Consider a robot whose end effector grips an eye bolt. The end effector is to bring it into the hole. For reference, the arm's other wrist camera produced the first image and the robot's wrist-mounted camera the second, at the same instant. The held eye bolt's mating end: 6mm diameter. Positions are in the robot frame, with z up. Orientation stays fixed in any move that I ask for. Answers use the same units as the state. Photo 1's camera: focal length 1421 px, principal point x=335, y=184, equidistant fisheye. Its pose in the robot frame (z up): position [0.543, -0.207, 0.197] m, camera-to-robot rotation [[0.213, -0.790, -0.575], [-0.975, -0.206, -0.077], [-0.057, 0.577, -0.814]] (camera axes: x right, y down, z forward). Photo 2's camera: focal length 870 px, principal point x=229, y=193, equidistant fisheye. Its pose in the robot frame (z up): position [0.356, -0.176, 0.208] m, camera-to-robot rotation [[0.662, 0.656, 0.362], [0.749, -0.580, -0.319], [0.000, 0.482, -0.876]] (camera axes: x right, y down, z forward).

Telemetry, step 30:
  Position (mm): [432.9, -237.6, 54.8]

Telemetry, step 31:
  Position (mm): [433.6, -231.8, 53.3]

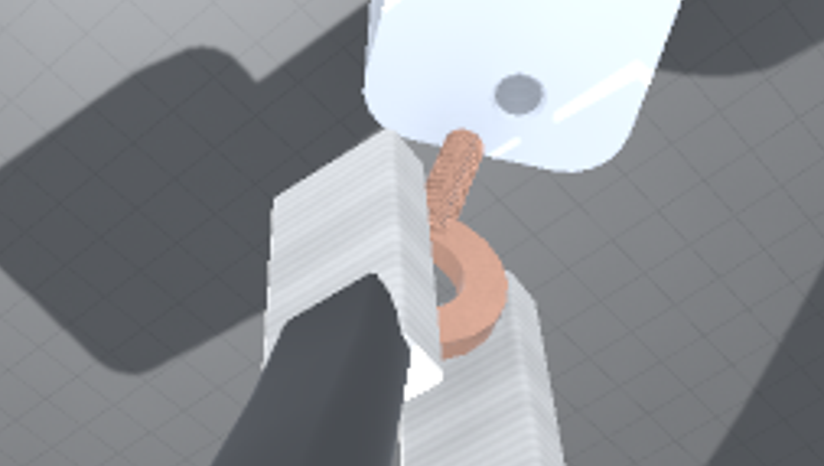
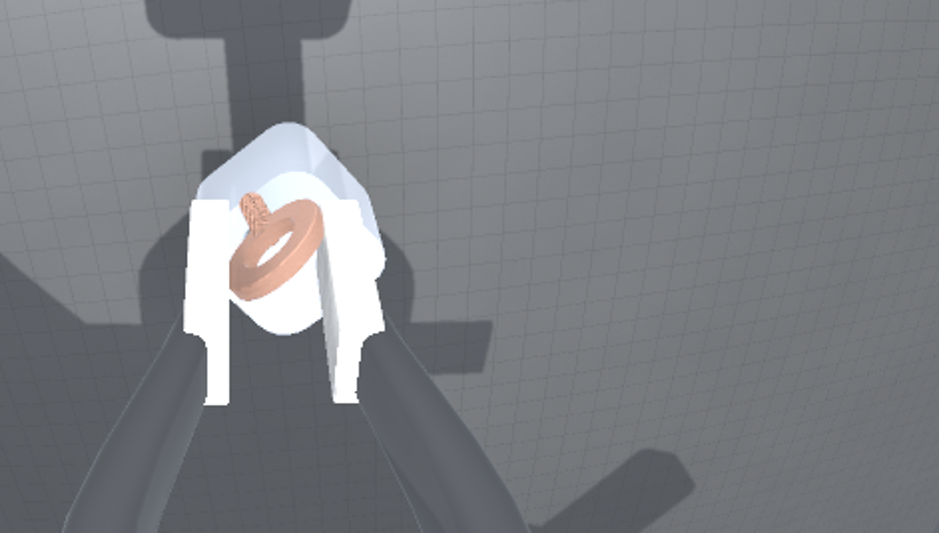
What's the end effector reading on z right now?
53.3 mm
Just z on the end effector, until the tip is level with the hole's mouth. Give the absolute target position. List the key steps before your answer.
Now at [433.6, -231.8, 53.3]
Move by [0.0, 0.0, -0.8]
x: 433.6 + 0.0 = 433.6
y: -231.8 + 0.0 = -231.8
z: 53.3 - 0.8 = 52.5
Answer: [433.6, -231.8, 52.5]
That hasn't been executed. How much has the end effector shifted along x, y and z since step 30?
[0.7, 5.8, -1.5]
